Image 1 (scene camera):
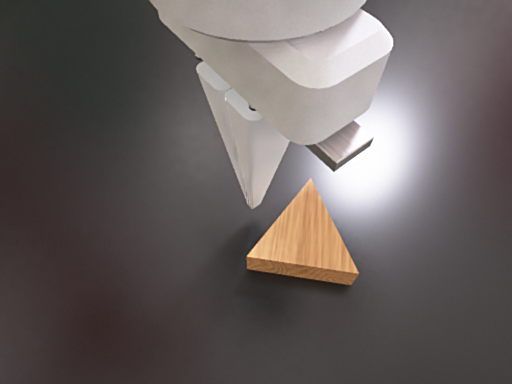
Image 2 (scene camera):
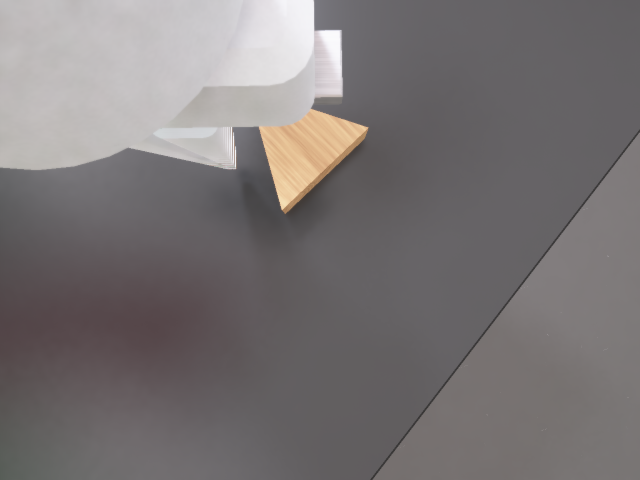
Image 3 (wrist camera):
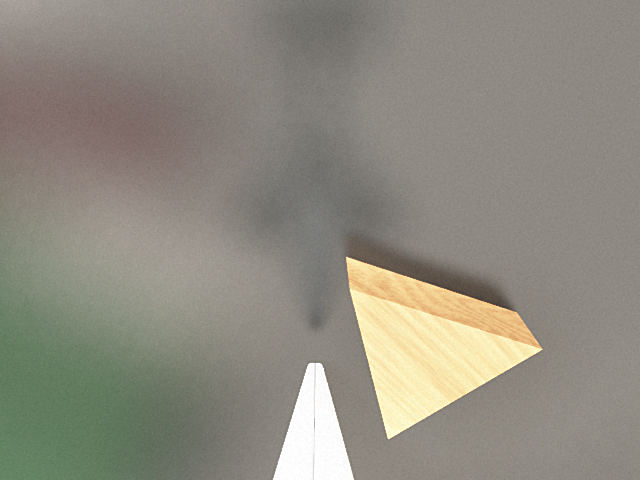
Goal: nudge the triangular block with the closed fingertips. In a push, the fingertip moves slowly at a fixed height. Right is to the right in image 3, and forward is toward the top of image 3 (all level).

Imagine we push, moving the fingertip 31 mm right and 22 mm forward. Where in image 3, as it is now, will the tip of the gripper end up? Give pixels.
(407, 319)

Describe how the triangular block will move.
It slides, and turns clockwise by about 30° (seen from above).
